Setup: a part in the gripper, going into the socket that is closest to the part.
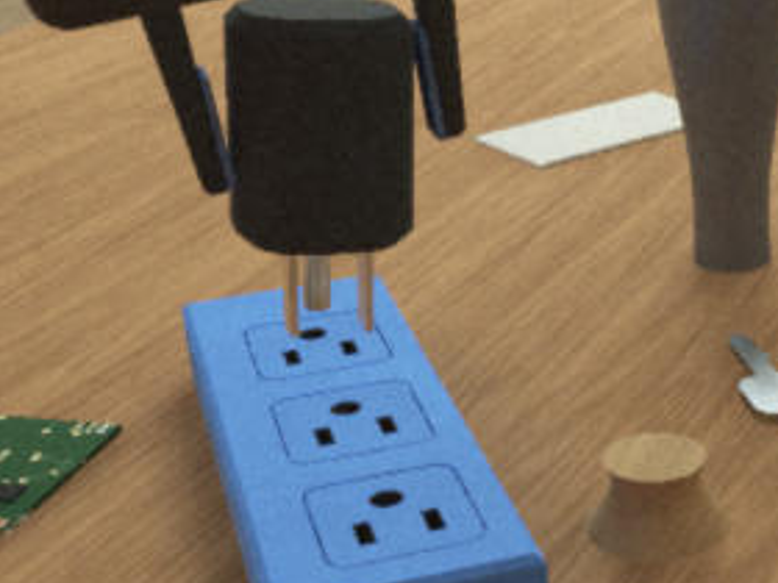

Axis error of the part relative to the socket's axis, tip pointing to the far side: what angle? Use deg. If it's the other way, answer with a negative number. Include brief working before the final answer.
If it were straight, the part would be seen about 67° from end-on
It's seen about 71° from end-on
Its top leans 71 - 67 = 4° to the far side, so its tip points to the near side
So: -4
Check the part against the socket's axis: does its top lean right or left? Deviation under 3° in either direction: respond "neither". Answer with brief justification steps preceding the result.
Tip at [323, 320]
50 mm back along its center line: [319, 32]
If it were straight, that would be at [286, 36]
The difference has a component of 33.4 px right
At about 6.25 px/mm, that's 33.4 / 6.25 = 5.3 mm
Its top leans asin(5.3 / 50) = 6° that way, so its tip points left
So: Right
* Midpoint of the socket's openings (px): [393, 513]
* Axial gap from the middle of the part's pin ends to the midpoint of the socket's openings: 37.9 mm
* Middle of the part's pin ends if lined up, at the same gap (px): [370, 323]
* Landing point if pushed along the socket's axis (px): [348, 508]
